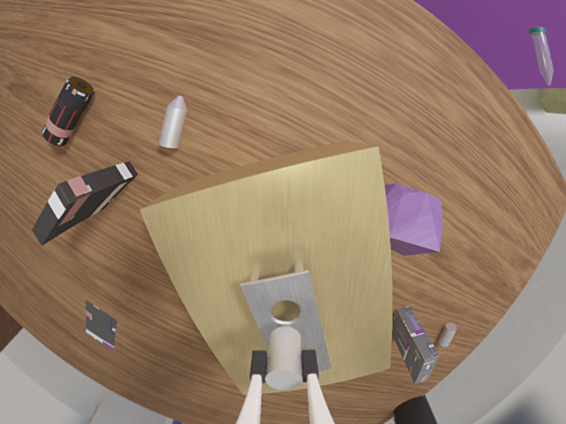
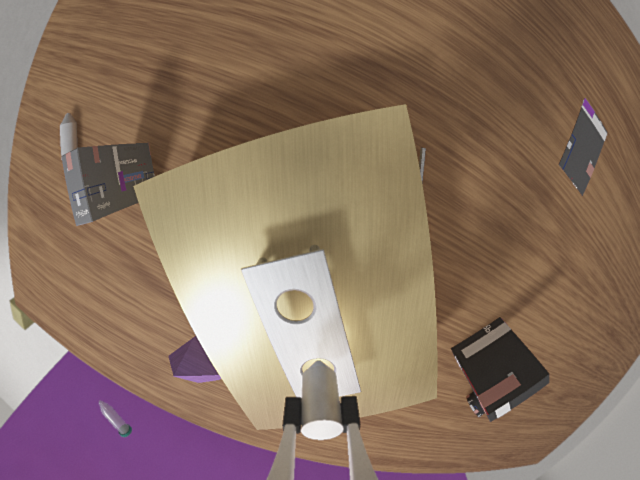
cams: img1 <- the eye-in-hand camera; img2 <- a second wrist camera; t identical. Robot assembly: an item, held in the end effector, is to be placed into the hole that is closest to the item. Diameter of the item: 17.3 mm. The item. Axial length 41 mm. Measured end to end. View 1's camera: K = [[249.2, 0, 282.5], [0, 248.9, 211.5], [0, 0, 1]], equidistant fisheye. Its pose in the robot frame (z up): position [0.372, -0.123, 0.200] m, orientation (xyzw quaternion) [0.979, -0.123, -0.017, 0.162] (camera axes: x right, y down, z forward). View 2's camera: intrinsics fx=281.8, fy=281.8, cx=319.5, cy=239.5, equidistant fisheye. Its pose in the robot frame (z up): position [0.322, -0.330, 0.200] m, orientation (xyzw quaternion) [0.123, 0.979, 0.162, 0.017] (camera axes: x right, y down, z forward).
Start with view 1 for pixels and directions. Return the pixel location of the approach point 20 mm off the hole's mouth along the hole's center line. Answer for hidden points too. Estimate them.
(286, 337)
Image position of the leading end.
(285, 326)
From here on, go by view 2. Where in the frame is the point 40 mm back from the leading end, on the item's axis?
(322, 427)
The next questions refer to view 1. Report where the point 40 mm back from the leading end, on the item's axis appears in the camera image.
(283, 378)
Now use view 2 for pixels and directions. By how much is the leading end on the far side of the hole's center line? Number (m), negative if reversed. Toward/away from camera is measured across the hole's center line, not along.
-0.009
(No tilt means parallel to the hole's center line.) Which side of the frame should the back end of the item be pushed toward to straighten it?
Left
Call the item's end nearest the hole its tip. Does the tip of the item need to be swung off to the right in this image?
Yes.
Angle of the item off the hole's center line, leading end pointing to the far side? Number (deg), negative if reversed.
-4
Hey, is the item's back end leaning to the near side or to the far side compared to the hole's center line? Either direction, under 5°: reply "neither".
neither
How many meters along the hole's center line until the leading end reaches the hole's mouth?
0.002 m
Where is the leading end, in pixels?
(318, 362)
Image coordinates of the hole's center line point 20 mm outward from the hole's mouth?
(318, 398)
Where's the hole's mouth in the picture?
(318, 371)
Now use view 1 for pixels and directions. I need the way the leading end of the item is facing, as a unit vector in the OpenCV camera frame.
[0.03, -0.26, 0.97]
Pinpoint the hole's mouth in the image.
(285, 312)
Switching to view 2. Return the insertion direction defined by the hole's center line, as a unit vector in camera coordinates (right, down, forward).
[-0.01, -0.32, 0.95]
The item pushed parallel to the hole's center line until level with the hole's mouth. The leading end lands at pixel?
(318, 359)
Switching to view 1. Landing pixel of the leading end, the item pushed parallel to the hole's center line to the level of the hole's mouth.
(285, 323)
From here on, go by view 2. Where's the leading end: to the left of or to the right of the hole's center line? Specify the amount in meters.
0.000 m
